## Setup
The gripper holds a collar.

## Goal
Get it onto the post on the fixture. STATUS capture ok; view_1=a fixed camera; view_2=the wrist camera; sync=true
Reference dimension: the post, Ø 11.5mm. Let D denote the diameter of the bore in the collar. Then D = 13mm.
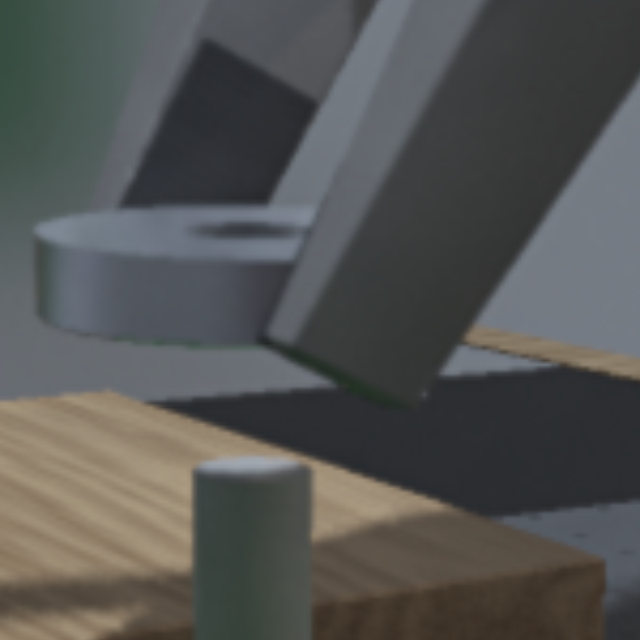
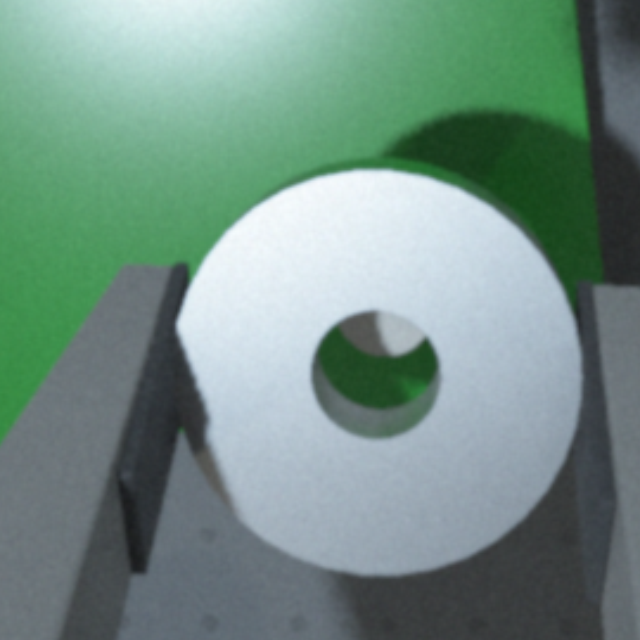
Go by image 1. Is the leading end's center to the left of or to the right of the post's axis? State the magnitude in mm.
0.2 mm left
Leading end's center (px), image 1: [251, 314]
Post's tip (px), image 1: [253, 469]
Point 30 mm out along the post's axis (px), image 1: [253, 157]
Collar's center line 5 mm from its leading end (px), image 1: [251, 261]
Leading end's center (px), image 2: [379, 348]
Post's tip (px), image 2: [384, 307]
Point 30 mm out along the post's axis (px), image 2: [369, 402]
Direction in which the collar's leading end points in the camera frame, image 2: [0.06, -0.04, 1.00]
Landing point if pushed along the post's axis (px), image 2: [385, 306]
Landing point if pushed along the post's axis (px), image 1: [250, 469]
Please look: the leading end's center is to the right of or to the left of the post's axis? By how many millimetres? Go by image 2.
0.1 mm right
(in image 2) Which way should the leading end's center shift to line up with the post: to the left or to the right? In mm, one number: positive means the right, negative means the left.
-0.1
